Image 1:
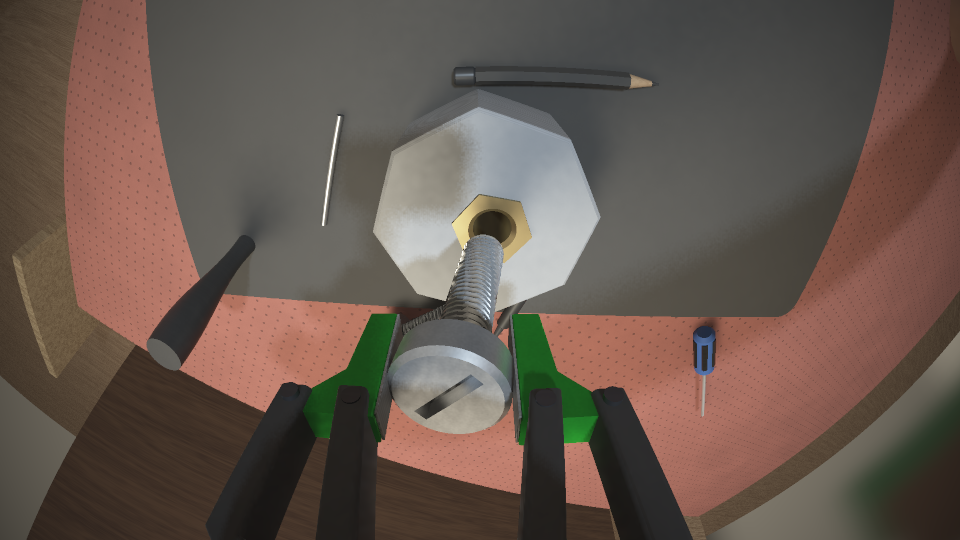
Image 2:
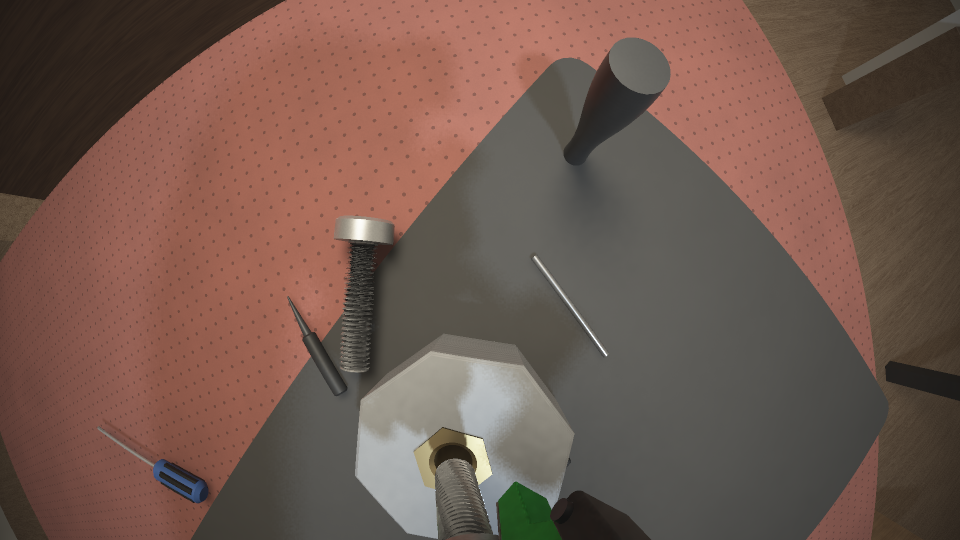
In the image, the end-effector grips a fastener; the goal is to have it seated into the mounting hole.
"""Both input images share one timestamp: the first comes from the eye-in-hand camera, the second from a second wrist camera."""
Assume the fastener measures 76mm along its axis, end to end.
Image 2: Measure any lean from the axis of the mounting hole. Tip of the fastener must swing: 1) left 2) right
2
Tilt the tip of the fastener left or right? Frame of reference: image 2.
Right
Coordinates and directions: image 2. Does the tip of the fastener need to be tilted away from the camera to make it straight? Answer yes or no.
no
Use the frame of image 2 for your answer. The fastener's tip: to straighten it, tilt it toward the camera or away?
Toward, by 5°.
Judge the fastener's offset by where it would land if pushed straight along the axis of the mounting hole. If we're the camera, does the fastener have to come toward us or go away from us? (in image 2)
away from us
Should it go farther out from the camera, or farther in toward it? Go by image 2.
Farther out from the camera, 3.7 mm.
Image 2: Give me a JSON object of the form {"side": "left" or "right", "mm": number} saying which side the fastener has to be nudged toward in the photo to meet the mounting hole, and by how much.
{"side": "left", "mm": 1.6}
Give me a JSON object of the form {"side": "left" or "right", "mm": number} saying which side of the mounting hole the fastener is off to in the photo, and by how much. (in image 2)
{"side": "right", "mm": 1.6}
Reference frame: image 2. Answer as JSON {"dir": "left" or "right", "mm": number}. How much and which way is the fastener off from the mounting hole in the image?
{"dir": "right", "mm": 1.6}
